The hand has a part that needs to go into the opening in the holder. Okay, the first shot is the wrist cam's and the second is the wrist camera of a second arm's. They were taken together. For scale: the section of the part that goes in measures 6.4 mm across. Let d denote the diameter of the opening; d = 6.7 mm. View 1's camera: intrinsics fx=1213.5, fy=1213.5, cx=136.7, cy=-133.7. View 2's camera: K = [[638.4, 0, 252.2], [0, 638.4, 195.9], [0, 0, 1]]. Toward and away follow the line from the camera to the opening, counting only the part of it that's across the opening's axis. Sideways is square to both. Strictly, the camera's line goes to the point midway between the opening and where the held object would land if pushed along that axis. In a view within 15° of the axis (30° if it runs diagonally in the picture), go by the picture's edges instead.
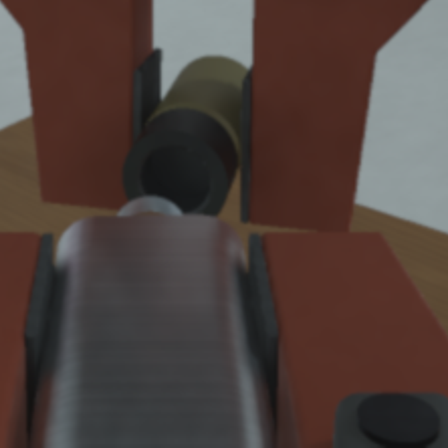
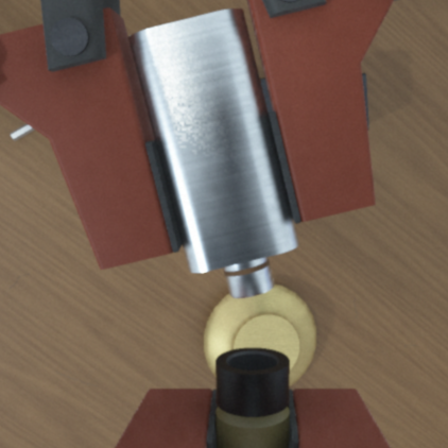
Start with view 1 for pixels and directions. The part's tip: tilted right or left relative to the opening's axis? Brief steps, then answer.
Tip at [150, 229]
20 mm back along its center line: [151, 360]
If it were straight, that would be at [84, 356]
The difference has a component of 62.1 px right
At about 14.42 px/mm, that's 62.1 / 14.42 = 4.3 mm
Its rear end leans asin(4.3 / 20) = 12° that way, so its tip points left
So: Left
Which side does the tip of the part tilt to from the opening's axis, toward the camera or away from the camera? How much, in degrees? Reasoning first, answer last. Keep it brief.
Tip at [150, 229]
20 mm back along its center line: [151, 360]
If it were straight, that would be at [84, 356]
The difference has a component of 25.6 px toward the camera
At about 12.4 px/mm, that's 25.6 / 12.4 = 2.1 mm
Its rear end leans asin(2.1 / 20) = 6° that way, so its tip points away from the camera
So: Away, 6°
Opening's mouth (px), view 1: [174, 181]
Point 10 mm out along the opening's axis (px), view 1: [149, 229]
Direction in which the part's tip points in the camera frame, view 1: [0.00, -0.17, 0.99]
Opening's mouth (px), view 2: [252, 360]
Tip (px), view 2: [252, 290]
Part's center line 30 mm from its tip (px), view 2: [198, 74]
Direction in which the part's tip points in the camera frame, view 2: [0.24, 0.97, 0.11]
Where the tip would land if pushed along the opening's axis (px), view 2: [252, 360]
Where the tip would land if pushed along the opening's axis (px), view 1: [174, 182]
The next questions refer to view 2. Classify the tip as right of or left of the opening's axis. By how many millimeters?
0.0 mm
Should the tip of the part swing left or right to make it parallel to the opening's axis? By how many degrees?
Left, 14°
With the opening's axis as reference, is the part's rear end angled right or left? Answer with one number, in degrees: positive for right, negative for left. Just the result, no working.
-14
